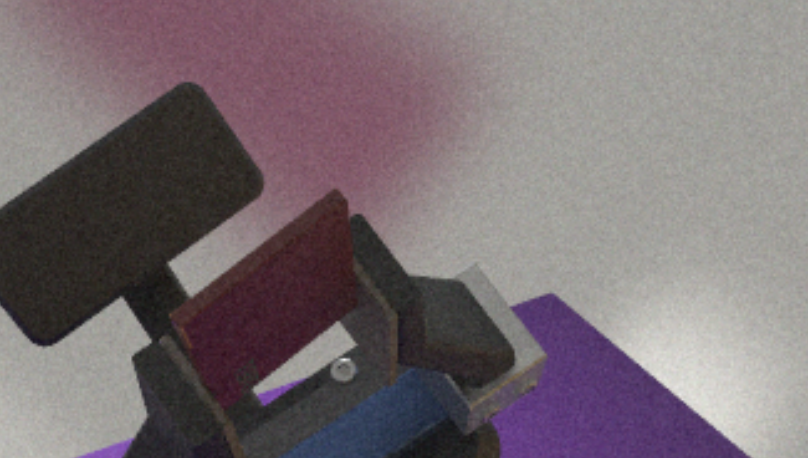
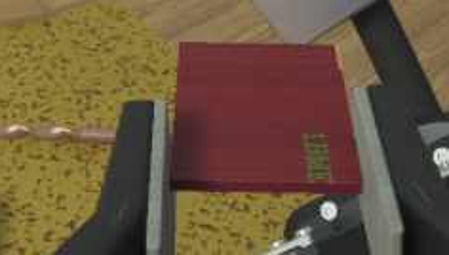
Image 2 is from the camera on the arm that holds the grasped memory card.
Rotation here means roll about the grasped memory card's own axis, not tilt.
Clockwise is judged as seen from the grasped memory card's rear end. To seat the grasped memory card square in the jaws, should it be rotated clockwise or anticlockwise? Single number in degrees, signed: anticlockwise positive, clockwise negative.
5
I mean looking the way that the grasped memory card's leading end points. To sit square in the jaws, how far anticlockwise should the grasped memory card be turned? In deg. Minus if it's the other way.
5
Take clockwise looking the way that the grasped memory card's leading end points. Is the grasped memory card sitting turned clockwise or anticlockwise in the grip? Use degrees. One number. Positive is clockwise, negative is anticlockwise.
5
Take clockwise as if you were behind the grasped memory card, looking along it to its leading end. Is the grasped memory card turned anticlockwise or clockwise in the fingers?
Clockwise
